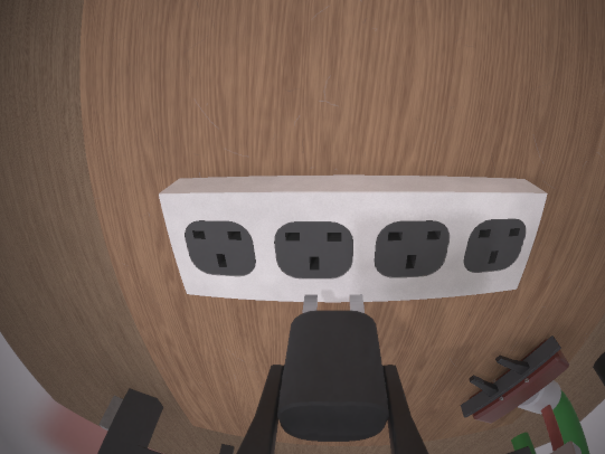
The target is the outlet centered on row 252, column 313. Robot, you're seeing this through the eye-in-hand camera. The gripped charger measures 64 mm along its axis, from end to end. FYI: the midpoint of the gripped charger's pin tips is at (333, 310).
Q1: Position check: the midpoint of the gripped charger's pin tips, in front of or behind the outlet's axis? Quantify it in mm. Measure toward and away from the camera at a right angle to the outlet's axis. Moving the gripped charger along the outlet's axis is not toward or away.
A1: 20.4 mm behind

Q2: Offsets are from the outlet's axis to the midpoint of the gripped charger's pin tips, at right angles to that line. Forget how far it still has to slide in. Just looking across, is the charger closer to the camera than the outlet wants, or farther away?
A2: farther away

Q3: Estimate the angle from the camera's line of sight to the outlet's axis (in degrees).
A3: 33

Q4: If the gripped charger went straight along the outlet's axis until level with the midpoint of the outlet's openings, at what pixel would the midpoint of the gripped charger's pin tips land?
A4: (333, 282)

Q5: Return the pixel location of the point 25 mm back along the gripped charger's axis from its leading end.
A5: (333, 348)

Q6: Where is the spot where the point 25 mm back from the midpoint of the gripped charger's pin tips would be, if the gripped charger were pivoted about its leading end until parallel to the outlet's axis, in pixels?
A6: (333, 348)

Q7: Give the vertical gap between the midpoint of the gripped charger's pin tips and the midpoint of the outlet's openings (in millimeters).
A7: 23.5

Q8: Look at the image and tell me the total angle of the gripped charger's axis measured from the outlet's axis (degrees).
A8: 0
